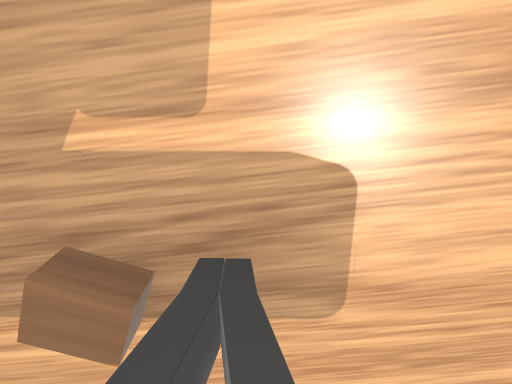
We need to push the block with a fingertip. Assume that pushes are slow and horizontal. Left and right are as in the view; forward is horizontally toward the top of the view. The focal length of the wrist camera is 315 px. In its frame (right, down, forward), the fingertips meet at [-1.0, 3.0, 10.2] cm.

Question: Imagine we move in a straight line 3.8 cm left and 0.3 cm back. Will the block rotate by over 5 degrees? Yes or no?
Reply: Yes

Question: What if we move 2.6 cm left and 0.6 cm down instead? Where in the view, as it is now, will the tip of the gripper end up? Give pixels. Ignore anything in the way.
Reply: [150, 273]
